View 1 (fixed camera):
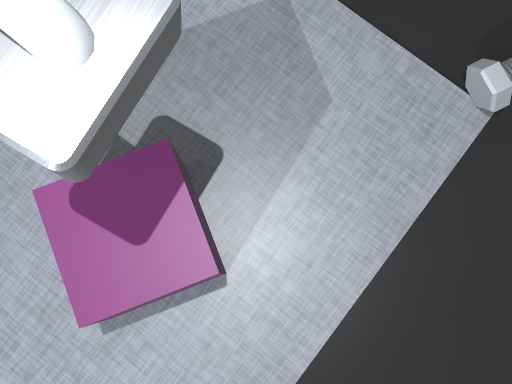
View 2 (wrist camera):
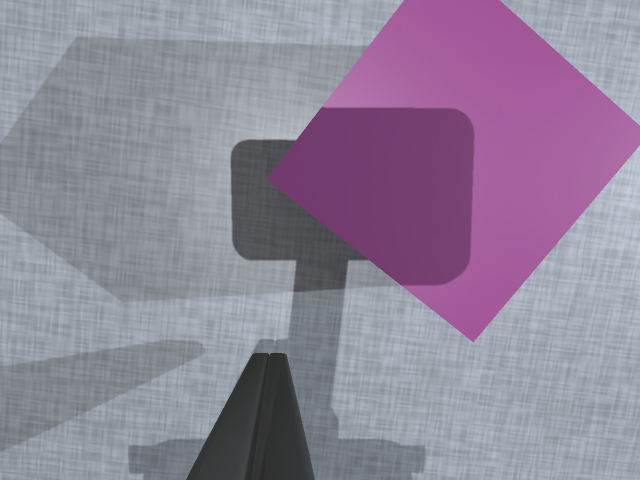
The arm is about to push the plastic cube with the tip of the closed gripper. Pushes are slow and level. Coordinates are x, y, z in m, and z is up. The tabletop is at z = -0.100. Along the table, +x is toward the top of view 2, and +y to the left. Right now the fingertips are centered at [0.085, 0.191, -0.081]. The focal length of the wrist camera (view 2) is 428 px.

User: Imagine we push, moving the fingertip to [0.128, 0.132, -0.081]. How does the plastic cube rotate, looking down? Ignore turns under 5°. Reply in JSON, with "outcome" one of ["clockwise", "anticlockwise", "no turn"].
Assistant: {"outcome": "anticlockwise"}

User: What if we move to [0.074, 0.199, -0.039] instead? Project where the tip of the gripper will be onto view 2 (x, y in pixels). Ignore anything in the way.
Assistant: [224, 464]

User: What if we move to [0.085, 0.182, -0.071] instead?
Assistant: [297, 369]
